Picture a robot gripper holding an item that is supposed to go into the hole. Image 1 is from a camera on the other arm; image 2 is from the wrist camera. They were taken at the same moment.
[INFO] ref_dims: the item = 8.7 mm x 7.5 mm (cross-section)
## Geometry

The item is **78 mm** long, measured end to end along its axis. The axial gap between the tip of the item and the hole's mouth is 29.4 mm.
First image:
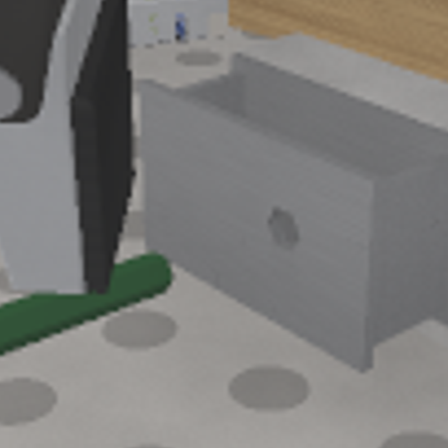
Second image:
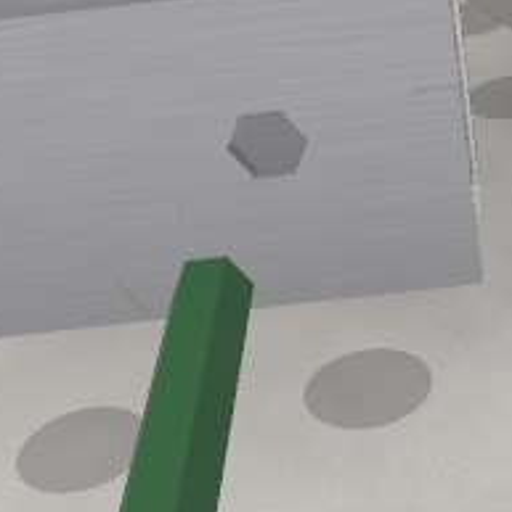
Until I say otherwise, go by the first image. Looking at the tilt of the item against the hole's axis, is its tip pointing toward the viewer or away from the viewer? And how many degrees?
Away, 1°

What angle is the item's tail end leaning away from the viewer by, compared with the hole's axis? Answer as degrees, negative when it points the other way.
-1

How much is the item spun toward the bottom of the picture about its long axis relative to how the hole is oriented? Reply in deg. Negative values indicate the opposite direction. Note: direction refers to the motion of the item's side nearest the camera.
0

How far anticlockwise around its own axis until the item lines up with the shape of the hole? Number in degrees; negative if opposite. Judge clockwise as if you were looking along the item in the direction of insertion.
0

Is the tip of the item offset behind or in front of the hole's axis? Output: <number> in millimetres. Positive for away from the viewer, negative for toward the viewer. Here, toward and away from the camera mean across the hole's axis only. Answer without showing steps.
4

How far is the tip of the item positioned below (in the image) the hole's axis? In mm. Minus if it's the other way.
-1

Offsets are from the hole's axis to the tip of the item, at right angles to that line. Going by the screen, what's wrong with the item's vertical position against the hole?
It's high
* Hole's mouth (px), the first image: (283, 229)
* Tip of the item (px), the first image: (162, 270)
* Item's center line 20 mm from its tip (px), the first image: (78, 301)
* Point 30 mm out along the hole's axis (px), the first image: (171, 274)
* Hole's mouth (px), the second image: (267, 144)
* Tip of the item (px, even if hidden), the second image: (214, 286)
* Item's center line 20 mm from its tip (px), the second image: (191, 398)
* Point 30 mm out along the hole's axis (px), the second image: (246, 278)
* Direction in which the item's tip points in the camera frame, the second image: [-0.05, -0.63, 0.77]
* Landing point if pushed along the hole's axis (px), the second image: (239, 154)
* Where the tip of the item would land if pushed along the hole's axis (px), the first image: (271, 227)
